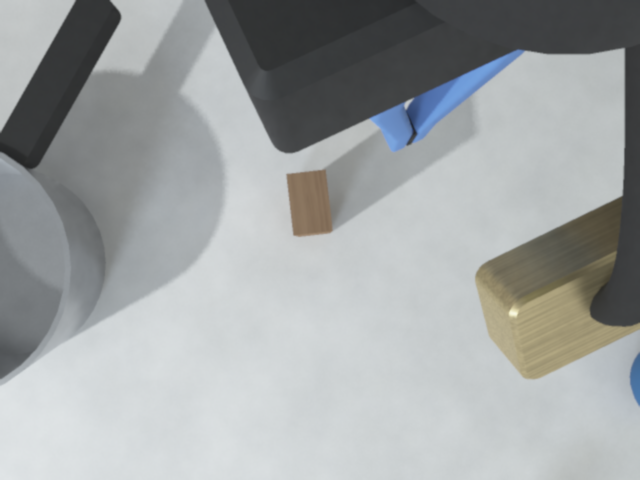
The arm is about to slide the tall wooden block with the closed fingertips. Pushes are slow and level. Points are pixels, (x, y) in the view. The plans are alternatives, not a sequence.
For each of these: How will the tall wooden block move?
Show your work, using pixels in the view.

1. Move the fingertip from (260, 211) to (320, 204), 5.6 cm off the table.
Center of mass: (310, 207)
The push is 5.6 cm up, and the edge of the base is 1.1 cm past the center of mass.
Tipping takes table friction over about 0.2, and most tables have more.
Answer: It starts to tip over.

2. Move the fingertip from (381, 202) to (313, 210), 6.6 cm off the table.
Center of mass: (310, 207)
The push is 6.6 cm up, and the edge of the base is 1.2 cm past the center of mass.
Tipping takes table friction over about 0.2, and most tables have more.
Answer: It starts to tip over.
